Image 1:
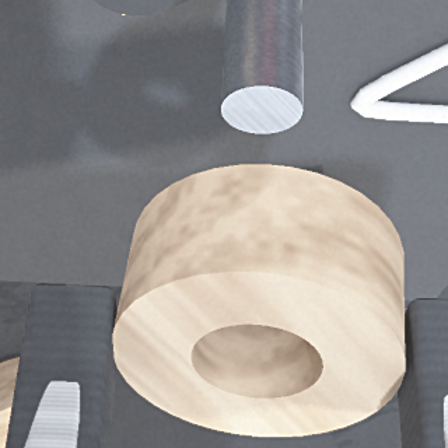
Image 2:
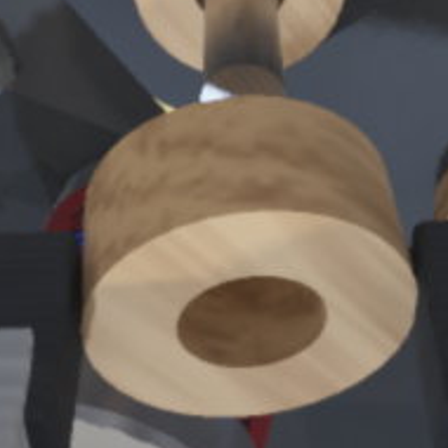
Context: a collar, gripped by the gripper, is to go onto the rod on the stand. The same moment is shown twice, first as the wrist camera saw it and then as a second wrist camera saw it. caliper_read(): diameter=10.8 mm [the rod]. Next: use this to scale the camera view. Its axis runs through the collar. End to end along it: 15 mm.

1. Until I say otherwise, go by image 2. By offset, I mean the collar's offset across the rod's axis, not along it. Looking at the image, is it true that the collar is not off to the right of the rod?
Yes
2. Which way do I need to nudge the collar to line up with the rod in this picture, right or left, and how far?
Right, 1 mm
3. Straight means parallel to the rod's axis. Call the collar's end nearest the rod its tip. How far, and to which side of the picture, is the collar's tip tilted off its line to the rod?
4.2° to the left
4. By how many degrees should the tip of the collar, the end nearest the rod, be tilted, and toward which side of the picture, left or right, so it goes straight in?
4.2° to the right
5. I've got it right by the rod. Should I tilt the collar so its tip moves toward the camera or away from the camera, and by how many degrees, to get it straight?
Tip away from the camera, 11.7°
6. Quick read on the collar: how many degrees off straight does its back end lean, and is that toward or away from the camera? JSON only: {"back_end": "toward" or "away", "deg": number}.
{"back_end": "away", "deg": 11.7}
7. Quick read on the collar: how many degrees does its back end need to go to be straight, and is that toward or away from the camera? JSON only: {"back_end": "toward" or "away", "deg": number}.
{"back_end": "toward", "deg": 11.7}
